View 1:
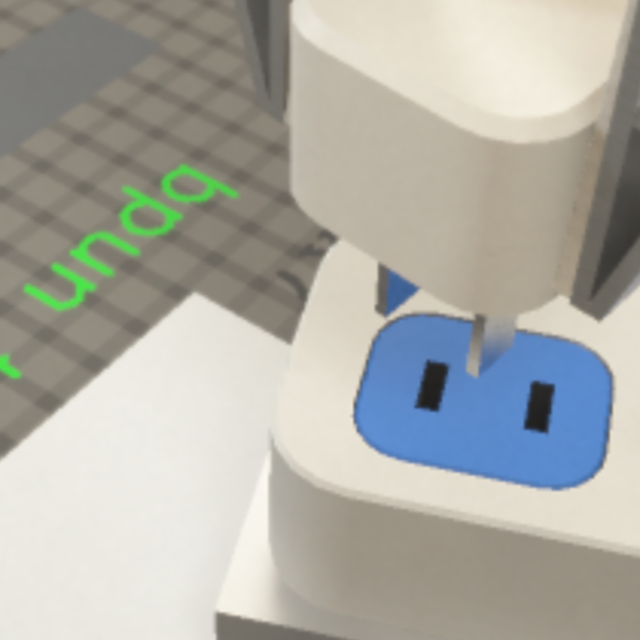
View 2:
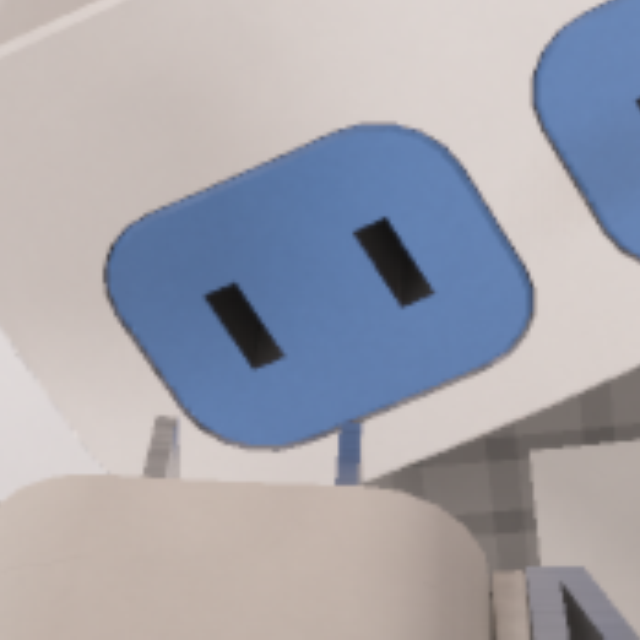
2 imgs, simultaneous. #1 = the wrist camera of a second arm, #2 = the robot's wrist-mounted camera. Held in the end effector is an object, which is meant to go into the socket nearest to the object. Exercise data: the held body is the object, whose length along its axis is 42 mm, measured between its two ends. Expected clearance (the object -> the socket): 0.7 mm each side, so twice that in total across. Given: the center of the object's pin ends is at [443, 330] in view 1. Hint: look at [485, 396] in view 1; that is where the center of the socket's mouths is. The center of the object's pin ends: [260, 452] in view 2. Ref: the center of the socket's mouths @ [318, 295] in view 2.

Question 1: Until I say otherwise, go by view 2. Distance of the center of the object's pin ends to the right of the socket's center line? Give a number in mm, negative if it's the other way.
-3

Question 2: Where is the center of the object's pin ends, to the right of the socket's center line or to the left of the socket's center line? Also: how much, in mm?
3 mm left

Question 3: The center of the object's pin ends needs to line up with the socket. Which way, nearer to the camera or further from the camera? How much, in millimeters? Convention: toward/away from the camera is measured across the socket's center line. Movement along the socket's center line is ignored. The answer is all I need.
6 mm nearer

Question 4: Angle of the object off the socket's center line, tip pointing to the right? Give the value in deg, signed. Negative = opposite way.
0

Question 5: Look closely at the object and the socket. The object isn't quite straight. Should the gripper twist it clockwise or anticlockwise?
anticlockwise

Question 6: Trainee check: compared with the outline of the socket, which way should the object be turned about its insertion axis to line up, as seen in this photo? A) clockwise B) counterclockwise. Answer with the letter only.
B

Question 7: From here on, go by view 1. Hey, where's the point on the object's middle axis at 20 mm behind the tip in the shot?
[458, 195]

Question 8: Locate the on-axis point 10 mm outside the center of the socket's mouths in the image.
[495, 337]

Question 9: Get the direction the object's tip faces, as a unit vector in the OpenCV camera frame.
[-0.05, 0.72, 0.69]

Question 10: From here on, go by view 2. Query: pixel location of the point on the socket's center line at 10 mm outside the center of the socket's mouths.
[310, 366]

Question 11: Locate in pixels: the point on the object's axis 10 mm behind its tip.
[247, 538]

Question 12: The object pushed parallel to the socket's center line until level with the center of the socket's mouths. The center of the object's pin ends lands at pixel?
[275, 356]

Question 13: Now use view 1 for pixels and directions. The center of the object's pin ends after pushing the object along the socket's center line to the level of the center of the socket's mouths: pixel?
[433, 408]

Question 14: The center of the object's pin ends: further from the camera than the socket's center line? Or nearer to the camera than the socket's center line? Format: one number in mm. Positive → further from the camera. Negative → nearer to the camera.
-3

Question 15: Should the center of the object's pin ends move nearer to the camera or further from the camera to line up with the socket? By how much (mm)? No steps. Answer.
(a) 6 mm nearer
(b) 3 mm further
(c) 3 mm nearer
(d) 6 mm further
b
